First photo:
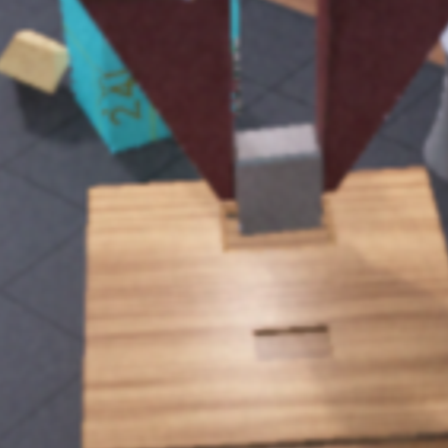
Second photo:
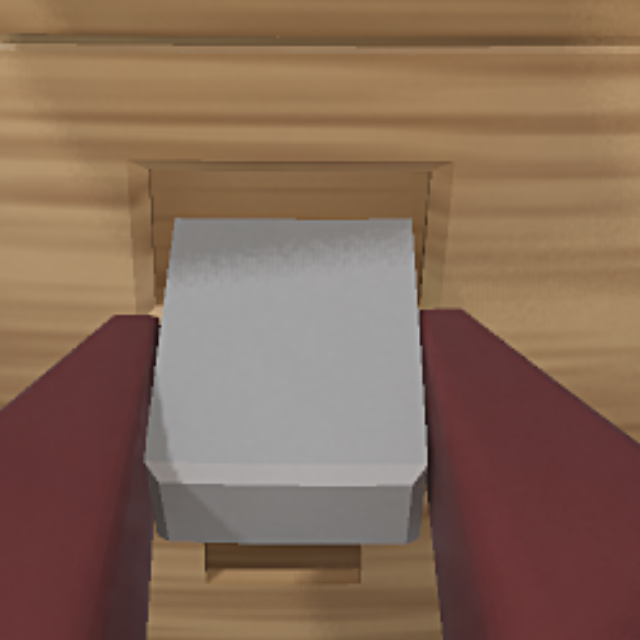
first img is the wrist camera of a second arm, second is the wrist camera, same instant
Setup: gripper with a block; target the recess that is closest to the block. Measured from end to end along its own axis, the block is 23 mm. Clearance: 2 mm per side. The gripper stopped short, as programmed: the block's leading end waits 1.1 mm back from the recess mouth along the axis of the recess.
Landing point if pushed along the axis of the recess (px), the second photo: (294, 244)
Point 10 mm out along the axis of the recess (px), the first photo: (276, 187)

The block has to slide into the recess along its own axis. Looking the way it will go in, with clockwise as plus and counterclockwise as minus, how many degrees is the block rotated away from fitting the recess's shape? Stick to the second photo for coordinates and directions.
-2°
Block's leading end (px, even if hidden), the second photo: (294, 253)
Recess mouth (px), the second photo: (289, 249)

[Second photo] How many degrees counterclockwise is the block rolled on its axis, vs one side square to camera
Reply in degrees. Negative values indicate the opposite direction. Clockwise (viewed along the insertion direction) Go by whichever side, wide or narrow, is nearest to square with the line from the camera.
2
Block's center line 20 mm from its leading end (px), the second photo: (287, 471)

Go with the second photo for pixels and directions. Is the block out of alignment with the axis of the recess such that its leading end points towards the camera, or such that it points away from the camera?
Towards

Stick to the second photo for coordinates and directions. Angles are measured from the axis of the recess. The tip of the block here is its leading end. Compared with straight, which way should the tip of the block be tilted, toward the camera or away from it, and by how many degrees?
Away from the camera, 10°
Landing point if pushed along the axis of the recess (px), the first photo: (278, 223)

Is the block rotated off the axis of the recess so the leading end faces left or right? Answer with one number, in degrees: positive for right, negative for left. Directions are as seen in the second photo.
2
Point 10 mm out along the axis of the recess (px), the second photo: (291, 332)
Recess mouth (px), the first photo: (277, 225)
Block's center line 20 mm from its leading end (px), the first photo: (276, 154)
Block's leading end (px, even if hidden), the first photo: (278, 219)

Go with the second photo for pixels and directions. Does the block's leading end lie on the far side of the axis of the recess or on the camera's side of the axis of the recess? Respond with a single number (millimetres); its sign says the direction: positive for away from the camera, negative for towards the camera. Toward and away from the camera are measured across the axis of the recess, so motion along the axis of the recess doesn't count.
0
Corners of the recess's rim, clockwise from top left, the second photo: (147, 177), (432, 178), (420, 314), (155, 313)
